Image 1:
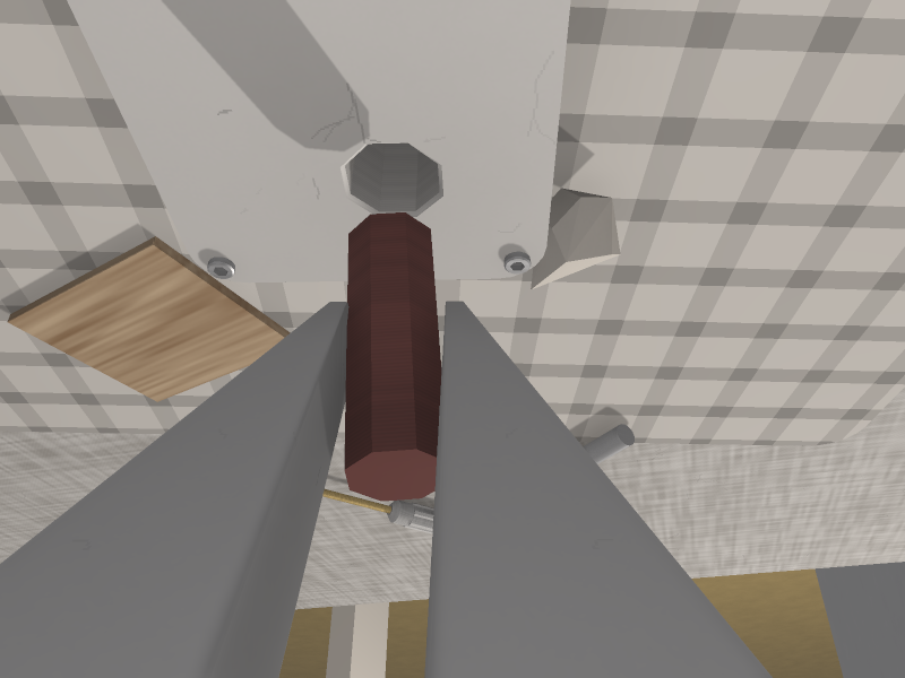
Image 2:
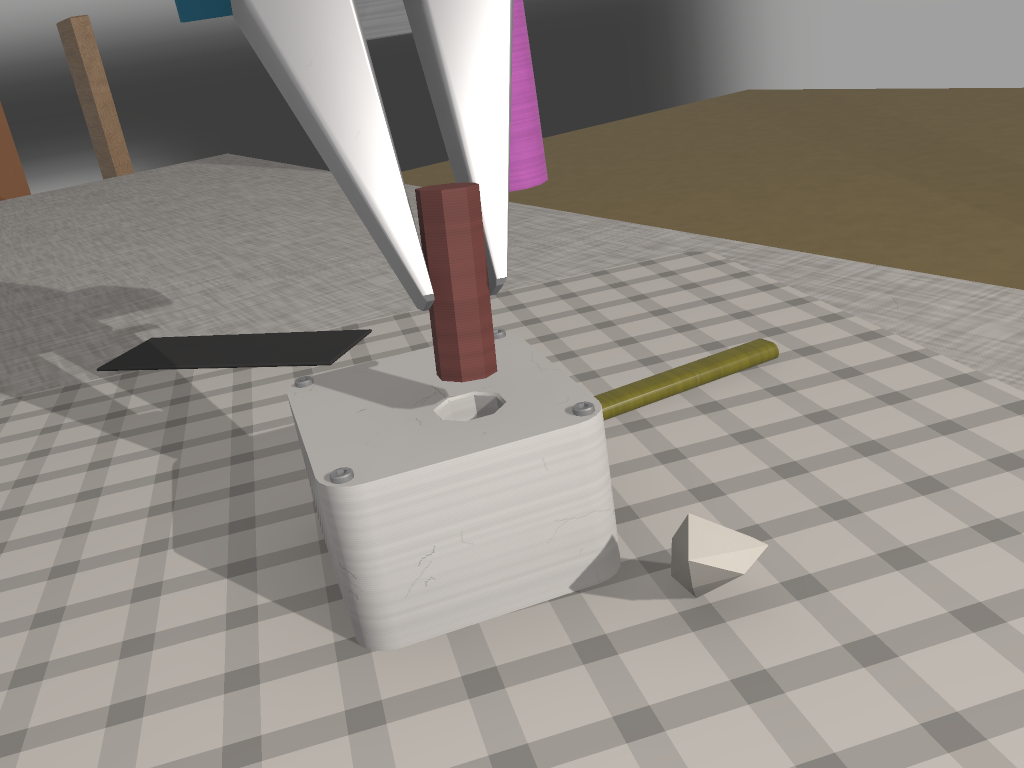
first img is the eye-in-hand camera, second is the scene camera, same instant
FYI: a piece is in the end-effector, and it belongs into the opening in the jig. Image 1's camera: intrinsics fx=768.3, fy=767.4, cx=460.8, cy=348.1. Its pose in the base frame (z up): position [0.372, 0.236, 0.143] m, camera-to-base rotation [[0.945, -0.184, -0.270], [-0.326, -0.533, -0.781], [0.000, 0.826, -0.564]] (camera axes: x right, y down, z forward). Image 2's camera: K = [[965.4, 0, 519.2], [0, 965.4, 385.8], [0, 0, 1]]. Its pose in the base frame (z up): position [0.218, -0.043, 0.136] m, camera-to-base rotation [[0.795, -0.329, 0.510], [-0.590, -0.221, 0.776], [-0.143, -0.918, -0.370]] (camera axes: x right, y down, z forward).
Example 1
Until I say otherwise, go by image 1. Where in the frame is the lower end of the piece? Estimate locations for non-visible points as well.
(391, 243)
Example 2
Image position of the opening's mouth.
(392, 182)
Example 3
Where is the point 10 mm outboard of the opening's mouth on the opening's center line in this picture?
(389, 224)
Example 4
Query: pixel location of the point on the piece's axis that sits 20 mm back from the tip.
(393, 334)
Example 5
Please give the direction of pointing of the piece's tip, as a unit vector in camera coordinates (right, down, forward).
[-0.08, -0.79, 0.61]
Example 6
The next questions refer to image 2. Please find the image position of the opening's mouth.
(469, 405)
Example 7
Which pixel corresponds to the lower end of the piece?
(466, 373)
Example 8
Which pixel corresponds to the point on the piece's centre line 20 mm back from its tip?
(458, 292)
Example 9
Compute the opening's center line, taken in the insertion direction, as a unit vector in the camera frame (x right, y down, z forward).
[0.14, 0.92, 0.37]
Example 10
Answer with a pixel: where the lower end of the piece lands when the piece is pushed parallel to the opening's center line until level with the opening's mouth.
(473, 411)
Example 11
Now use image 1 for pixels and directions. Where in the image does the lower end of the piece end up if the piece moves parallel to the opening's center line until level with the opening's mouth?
(394, 200)
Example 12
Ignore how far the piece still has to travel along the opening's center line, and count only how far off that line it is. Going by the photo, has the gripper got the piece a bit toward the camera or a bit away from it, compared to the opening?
A bit away from the camera, 4.3 mm.
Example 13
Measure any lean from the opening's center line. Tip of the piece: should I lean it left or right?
Right.
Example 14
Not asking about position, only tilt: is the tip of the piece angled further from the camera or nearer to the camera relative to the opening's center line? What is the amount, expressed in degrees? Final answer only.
4° further
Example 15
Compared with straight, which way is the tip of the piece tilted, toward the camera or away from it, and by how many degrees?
Away from the camera, 4°
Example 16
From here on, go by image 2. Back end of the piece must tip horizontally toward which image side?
Left
